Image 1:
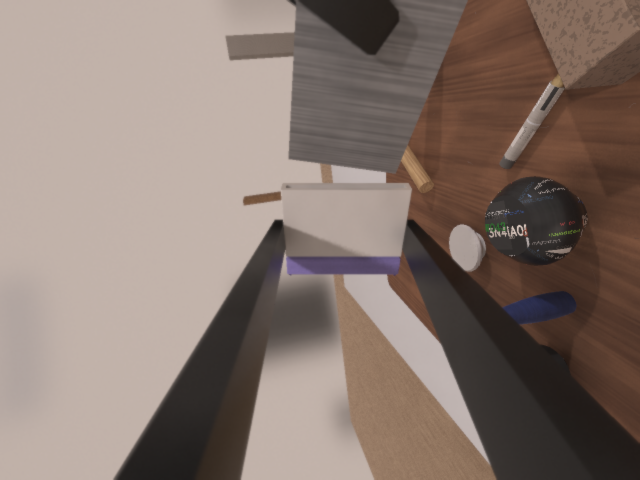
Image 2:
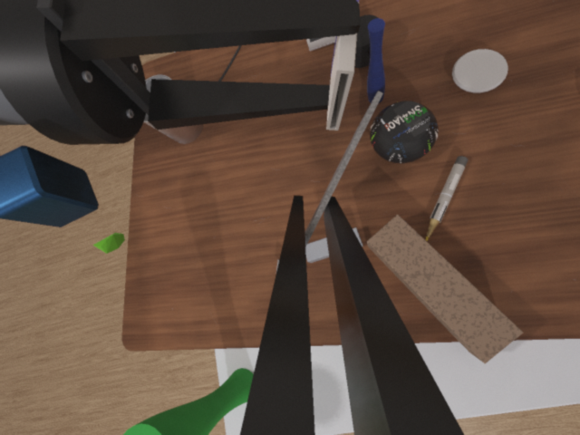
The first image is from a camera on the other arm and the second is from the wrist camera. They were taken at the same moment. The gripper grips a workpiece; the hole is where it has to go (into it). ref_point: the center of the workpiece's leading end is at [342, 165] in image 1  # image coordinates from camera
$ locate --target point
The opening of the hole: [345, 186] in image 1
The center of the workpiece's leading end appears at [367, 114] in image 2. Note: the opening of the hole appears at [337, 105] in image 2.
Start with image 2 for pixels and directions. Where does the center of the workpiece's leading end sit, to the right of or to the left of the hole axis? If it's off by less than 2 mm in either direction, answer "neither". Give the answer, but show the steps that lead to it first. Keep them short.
Tip at [367, 114], hole at [337, 105]
Gap along the axis ≈ 3.9 mm
Pushed straight in, it lands at [368, 107]
Its miss has a component of 30.6 px to the right
Scale that way ≈ 2.0 px/mm
Offset = 30.6 / 2.0 = 15.3 mm
=> right

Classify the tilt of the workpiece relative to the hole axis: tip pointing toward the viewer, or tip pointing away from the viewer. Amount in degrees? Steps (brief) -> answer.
If it were straight, the workpiece would be seen about 61° from end-on
It's seen about 66° from end-on
Its tail end leans 66 - 61 = 5° away from the viewer, so its tip points toward the viewer
=> 5° toward

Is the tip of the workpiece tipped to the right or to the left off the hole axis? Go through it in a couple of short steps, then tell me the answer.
Tip at [367, 114]
50 mm back along its center line: [323, 202]
If it were straight, that would be at [361, 211]
The difference has a component of 39.0 px to the left
At about 2.07 px/mm, that's 39.0 / 2.07 = 18.8 mm
Its tail end leans asin(18.8 / 50) = 22° that way, so its tip points to the right
=> right

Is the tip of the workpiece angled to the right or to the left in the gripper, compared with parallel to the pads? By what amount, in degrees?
25° right

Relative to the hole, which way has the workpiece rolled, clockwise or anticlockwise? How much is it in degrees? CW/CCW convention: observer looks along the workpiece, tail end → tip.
2° clockwise

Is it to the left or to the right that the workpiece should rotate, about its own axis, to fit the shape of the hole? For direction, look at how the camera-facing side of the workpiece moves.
left

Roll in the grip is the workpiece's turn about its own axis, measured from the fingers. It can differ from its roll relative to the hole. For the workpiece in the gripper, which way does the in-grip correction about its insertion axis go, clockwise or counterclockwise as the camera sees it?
clockwise

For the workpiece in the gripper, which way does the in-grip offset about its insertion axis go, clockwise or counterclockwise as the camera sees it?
counterclockwise
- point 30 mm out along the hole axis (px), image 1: [349, 110]
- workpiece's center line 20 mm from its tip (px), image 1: [351, 126]
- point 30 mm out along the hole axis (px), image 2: [333, 161]
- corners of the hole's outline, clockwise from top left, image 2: [340, 73], [349, 73], [335, 128], [329, 128]
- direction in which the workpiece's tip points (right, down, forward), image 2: [0.45, -0.89, 0.00]
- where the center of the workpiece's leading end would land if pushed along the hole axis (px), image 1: [342, 173]
